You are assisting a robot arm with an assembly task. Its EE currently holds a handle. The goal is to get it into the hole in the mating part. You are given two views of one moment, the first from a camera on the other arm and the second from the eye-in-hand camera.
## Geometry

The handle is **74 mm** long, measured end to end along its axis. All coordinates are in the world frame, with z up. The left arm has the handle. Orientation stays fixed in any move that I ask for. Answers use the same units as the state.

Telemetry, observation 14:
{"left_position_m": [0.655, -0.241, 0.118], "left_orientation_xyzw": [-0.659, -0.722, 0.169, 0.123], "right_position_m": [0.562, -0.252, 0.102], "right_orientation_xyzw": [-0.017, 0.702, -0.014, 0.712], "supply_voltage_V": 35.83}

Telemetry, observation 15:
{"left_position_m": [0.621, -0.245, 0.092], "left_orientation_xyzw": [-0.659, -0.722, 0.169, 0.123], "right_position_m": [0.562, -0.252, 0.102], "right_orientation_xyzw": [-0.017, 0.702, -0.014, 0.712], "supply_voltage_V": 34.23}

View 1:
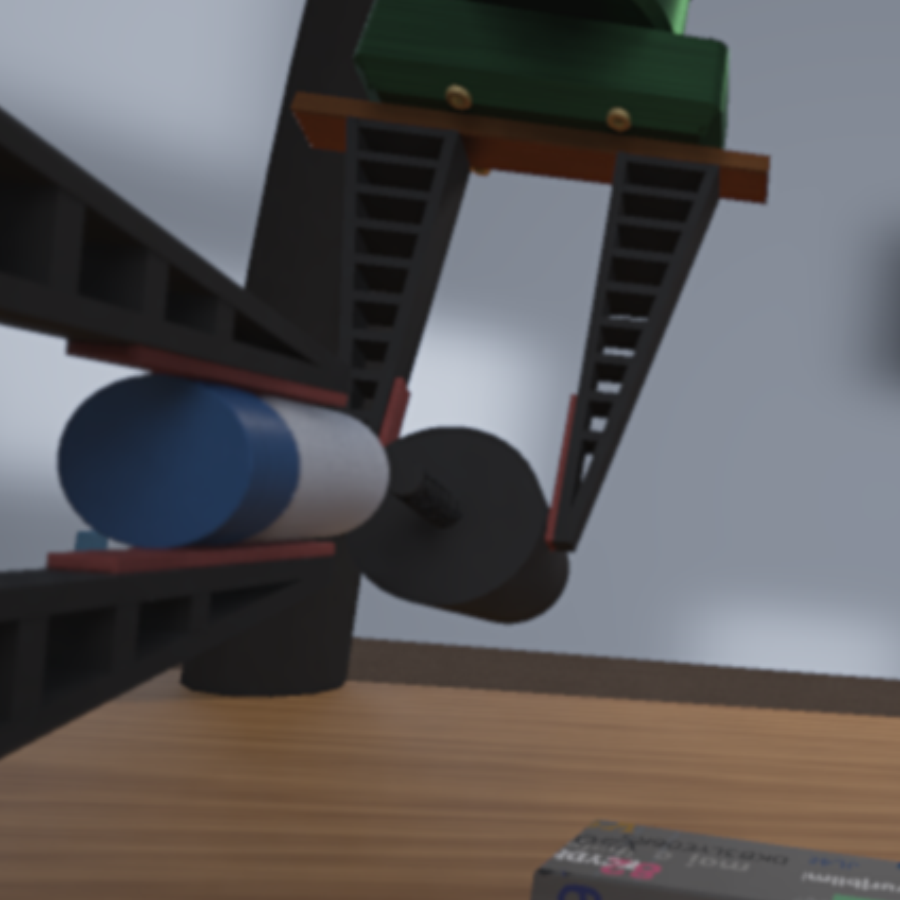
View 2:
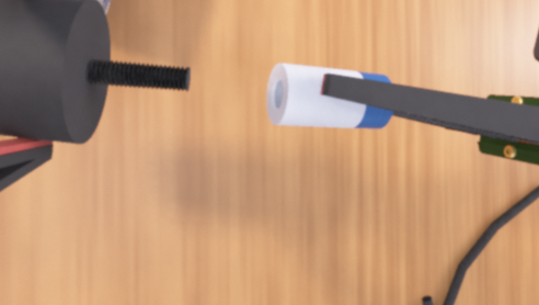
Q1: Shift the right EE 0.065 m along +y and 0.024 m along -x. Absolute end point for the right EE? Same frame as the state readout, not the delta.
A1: [0.538, -0.187, 0.102]

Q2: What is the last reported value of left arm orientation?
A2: [-0.659, -0.722, 0.169, 0.123]
